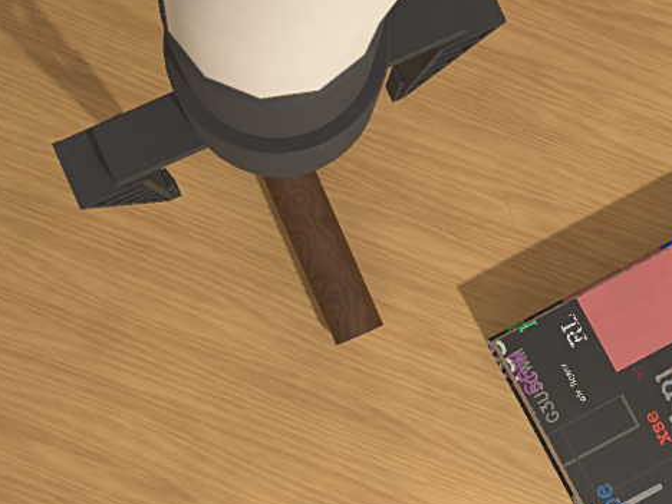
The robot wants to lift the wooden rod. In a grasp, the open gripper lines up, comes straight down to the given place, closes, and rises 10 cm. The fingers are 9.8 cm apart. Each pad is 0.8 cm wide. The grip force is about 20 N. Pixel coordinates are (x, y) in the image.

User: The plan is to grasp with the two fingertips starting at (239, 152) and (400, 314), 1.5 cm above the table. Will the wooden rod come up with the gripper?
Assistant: No
